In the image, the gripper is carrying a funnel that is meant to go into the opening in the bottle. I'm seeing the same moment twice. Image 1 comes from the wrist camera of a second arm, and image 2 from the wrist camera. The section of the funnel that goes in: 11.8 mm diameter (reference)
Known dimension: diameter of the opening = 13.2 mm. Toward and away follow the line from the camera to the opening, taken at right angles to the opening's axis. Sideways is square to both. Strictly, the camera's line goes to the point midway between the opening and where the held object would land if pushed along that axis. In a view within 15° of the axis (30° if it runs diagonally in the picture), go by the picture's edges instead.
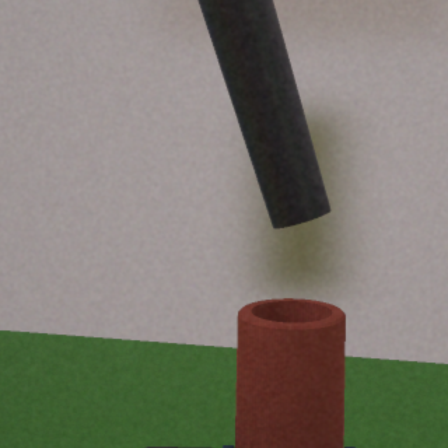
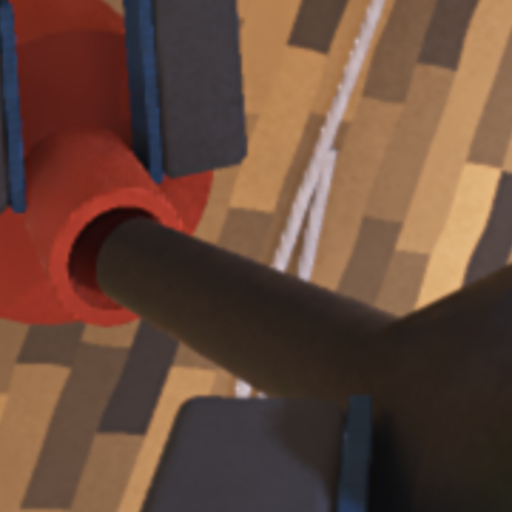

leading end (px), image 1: (302,218)
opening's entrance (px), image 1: (291,311)
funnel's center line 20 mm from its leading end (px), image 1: (264,95)
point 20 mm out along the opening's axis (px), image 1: (293,187)
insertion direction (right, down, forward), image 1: [-0.02, 1.00, -0.04]
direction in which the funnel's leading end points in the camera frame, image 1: [0.29, 0.96, -0.03]
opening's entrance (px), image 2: (119,257)
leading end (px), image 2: (133,259)
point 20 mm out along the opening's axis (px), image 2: (154,318)
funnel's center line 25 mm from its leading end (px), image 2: (256,321)
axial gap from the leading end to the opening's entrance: 16 mm
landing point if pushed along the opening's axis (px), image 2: (107,217)
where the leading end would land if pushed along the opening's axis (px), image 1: (300,320)
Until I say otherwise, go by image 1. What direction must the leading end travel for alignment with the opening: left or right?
left
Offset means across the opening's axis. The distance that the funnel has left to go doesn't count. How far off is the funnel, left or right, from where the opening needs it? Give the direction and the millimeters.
1 mm right
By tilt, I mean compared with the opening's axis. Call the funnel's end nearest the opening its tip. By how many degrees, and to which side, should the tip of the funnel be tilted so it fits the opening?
18° to the left
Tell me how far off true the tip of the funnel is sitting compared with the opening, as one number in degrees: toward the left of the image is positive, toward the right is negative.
-18°
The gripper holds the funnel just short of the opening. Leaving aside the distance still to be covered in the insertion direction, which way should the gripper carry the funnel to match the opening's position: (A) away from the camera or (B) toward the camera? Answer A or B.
A
